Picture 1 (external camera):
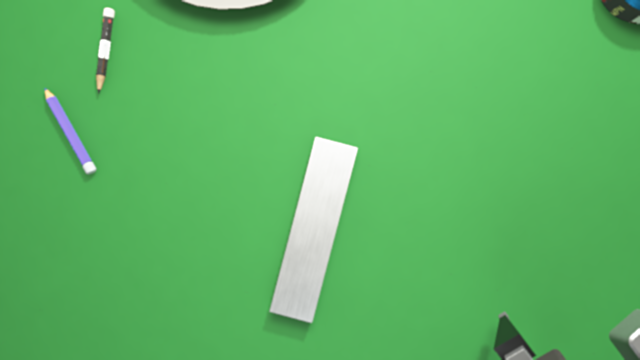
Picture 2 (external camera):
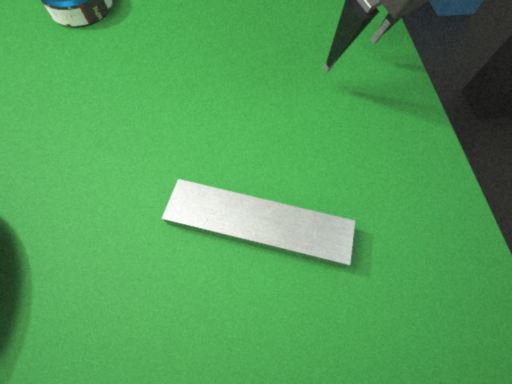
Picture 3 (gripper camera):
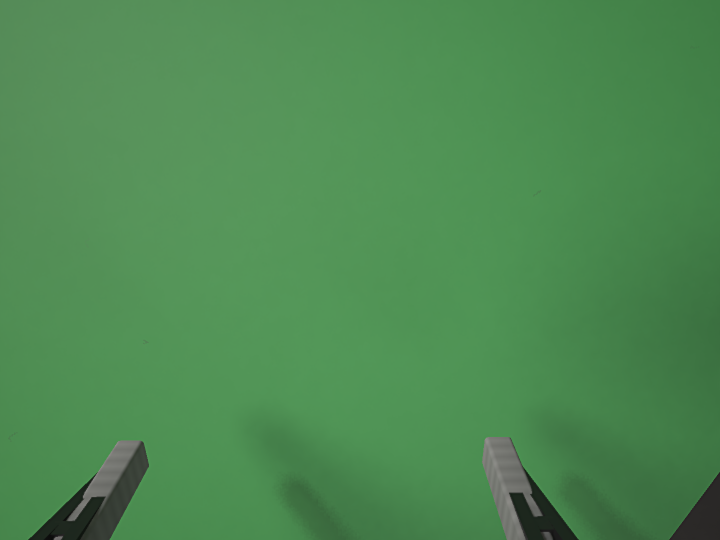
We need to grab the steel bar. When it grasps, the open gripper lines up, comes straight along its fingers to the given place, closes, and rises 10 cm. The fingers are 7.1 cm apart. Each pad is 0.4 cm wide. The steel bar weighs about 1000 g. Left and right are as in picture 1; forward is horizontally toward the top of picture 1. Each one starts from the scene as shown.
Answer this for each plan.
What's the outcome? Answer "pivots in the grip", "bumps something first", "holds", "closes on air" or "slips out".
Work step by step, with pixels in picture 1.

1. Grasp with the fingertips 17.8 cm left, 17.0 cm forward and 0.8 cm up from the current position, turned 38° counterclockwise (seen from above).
Open fingertips: (297, 153) and (371, 174)
Their height above the table: 3.9 cm
Way in: clear.
Between the pads: nothing. They close 2.0 cm short of it.
Answer: closes on air

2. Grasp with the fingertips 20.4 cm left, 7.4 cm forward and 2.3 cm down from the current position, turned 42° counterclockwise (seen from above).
Open fingertips: (271, 258) and (342, 272)
Their height above the table: 0.8 cm
Way in: clear.
The fingers overlap it by 1.2 cm from their tips.
Width at the pads: 4.1 cm
Once gripped, the pads press on it head-on.
Weight: about 1000 g
Center of mass: (314, 228)
That's more twist than the pads can resist.
Answer: pivots in the grip
